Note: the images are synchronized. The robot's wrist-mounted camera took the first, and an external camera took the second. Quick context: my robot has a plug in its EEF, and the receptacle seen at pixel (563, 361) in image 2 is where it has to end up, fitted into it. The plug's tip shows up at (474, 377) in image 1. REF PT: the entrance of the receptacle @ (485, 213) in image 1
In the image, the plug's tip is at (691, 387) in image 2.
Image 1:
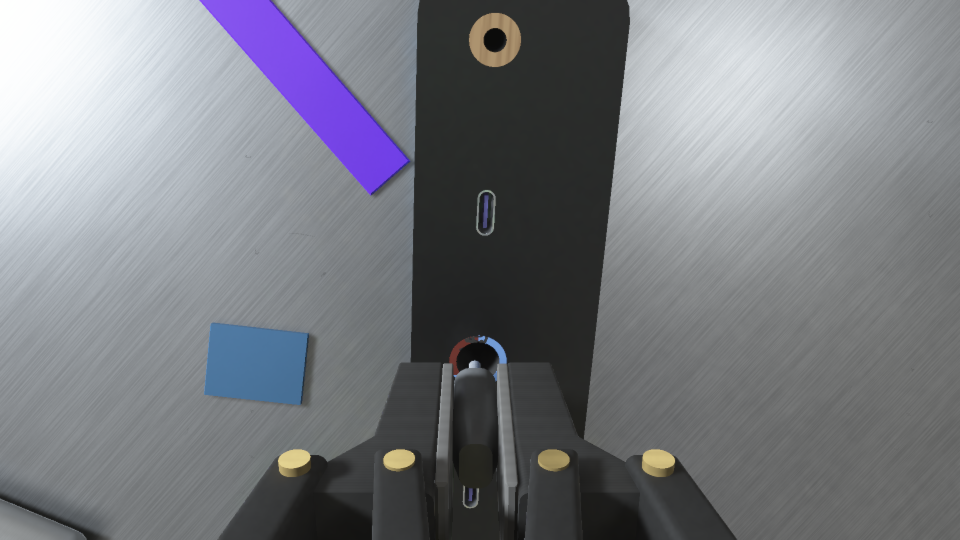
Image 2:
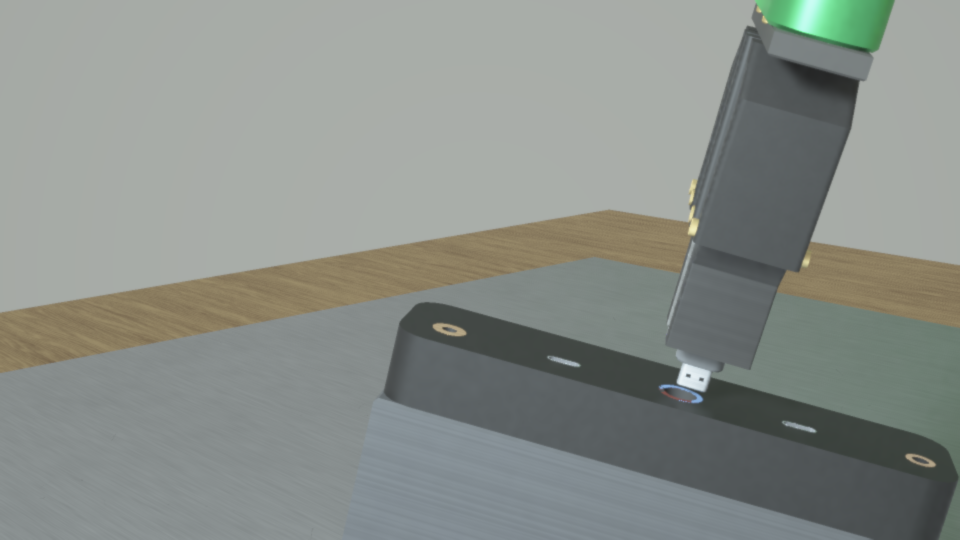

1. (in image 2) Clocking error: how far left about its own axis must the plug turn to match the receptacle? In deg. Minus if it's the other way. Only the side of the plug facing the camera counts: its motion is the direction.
2.6

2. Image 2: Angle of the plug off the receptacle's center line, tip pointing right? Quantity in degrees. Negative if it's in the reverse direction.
-1.7

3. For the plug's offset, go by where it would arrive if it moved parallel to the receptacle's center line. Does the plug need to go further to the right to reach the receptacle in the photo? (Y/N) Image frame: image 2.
N

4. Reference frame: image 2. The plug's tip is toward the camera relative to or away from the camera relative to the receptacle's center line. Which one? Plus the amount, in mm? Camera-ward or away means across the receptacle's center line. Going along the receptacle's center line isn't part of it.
Toward, 0.9 mm

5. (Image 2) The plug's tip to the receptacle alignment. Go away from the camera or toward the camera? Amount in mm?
Away, 0.9 mm

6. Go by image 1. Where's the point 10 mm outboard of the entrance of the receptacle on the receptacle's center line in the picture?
(488, 227)

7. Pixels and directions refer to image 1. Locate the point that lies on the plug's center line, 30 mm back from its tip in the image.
(475, 465)

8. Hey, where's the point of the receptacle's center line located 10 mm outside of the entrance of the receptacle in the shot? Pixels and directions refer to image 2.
(572, 327)

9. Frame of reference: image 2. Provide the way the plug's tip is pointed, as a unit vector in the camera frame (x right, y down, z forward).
[-0.25, 0.93, 0.27]

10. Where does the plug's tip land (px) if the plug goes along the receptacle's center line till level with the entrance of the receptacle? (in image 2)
(688, 396)

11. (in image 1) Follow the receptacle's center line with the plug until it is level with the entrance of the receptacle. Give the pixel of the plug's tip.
(474, 371)

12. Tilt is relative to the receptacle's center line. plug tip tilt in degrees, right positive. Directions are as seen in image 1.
1.7

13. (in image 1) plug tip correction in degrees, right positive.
-1.7
